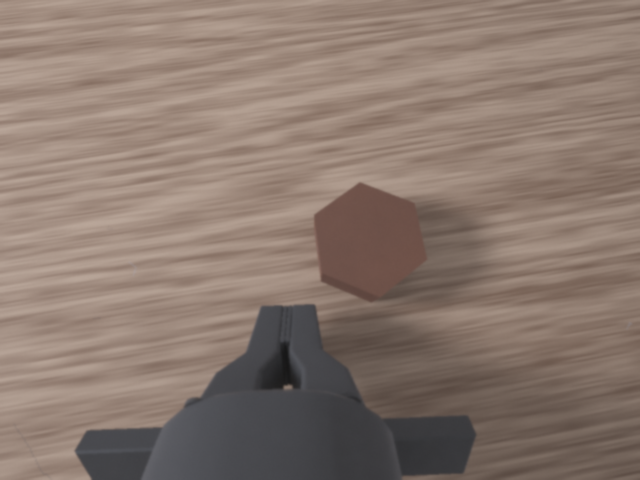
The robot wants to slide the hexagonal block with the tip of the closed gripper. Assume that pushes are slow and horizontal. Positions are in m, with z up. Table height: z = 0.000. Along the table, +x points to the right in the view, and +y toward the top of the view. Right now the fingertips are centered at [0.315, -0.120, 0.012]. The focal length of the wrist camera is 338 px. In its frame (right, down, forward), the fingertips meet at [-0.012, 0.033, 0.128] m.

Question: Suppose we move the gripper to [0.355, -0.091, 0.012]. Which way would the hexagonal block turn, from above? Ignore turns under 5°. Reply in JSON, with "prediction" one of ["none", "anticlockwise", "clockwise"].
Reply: {"prediction": "anticlockwise"}
